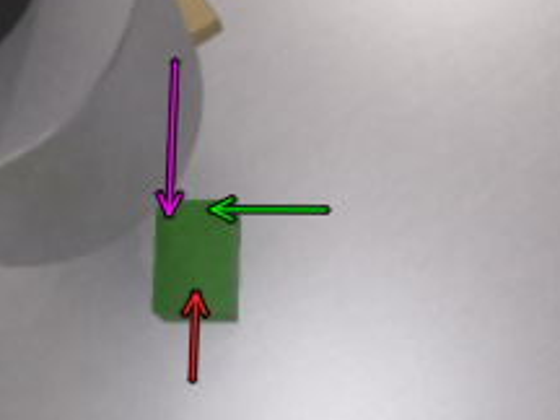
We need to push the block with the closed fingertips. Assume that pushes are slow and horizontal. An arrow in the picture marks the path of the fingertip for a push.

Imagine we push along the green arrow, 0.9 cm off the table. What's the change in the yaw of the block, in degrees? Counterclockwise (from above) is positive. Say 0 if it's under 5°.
38
